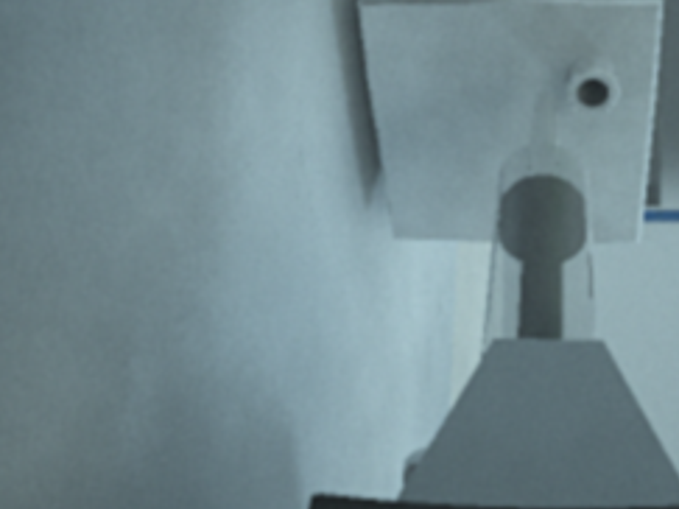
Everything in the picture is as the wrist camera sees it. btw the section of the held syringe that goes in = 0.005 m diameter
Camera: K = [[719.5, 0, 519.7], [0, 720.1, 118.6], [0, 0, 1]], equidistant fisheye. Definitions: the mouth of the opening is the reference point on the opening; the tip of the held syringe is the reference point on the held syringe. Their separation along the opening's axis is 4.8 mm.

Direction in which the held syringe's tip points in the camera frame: [0.04, -0.57, 0.82]
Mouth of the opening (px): (592, 93)

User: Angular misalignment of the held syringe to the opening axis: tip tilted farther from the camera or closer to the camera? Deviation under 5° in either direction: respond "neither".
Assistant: neither

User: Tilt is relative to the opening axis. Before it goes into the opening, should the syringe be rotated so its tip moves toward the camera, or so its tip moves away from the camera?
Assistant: It should be rotated so its tip moves away from the camera.

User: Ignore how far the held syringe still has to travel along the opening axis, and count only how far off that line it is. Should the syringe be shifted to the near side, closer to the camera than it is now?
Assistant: No
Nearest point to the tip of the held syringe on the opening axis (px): (594, 106)

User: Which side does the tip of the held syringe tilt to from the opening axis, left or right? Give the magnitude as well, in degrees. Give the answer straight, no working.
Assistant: 0°
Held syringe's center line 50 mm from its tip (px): (540, 312)
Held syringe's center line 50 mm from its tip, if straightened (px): (540, 303)
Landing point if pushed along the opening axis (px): (545, 87)
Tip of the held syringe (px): (545, 100)
